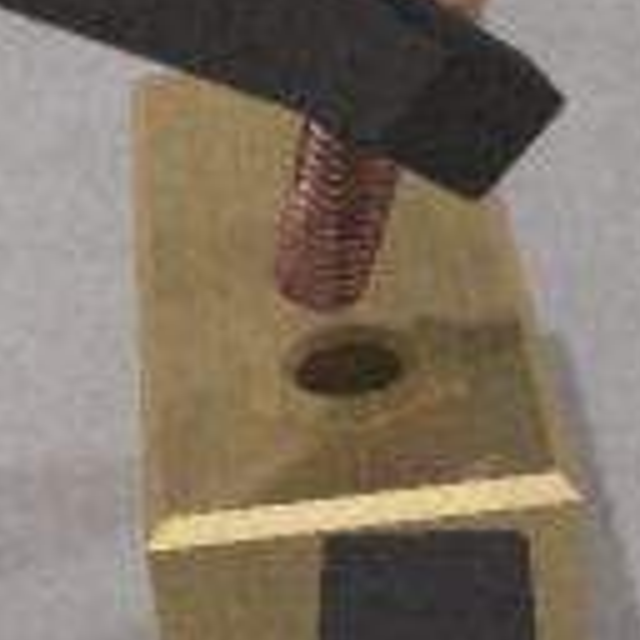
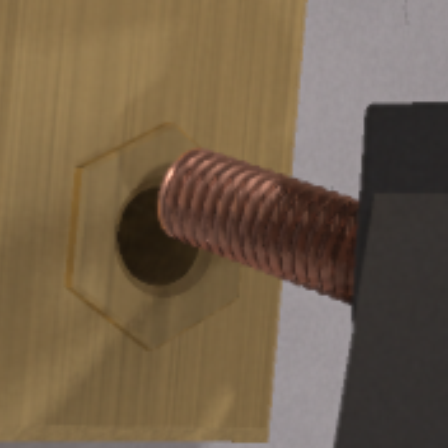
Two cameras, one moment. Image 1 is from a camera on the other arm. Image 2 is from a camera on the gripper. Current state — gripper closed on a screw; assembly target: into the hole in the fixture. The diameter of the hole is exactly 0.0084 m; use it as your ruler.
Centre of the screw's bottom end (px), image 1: (315, 281)
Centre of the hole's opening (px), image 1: (348, 360)
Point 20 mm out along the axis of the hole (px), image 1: (322, 120)
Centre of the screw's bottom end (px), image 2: (188, 192)
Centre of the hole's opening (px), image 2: (166, 236)
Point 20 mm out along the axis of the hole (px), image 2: (317, 246)
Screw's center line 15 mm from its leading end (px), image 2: (335, 245)
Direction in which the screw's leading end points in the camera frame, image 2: [-0.82, -0.29, 0.49]
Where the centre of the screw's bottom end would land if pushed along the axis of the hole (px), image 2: (152, 191)
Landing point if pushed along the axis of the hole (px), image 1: (322, 339)

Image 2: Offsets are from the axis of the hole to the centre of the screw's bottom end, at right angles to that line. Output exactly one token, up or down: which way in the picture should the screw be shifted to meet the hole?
down

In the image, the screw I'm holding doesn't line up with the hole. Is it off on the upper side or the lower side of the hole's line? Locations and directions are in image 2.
upper

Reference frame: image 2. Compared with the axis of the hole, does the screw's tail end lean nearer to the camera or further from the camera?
Further

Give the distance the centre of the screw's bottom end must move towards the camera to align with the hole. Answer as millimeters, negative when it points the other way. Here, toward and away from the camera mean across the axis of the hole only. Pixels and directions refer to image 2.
-1.5

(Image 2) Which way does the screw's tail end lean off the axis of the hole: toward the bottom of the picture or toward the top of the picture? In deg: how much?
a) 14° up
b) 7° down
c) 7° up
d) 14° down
d

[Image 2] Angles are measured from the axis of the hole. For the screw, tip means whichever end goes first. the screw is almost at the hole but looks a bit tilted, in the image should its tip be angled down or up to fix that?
its tip should be angled down.
